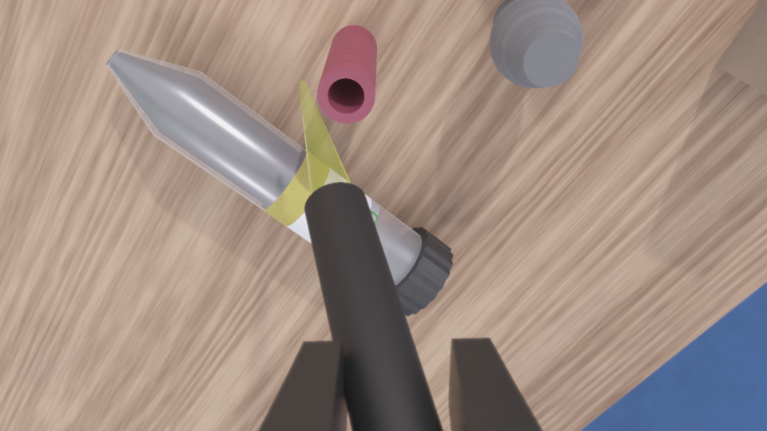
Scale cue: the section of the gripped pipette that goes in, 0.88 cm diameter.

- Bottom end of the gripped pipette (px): (302,83)
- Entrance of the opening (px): (346,96)
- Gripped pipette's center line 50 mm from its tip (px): (341,228)
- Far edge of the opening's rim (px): (341,112)
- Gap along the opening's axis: 4 mm
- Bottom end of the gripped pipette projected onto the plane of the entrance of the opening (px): (304,78)
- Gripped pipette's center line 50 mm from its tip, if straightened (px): (266,178)

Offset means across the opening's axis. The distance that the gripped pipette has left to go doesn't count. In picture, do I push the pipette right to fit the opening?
Yes

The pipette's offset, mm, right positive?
-11 mm

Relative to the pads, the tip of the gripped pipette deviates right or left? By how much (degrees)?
Left, 14 deg

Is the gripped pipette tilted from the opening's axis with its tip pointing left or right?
Left

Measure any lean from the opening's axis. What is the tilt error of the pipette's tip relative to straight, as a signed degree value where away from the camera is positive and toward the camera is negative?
-9°

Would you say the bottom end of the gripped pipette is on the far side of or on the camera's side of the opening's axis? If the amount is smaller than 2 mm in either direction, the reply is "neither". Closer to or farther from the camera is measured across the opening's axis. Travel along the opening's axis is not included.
neither

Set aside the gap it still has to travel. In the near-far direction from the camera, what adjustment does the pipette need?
Move it farther from the camera.
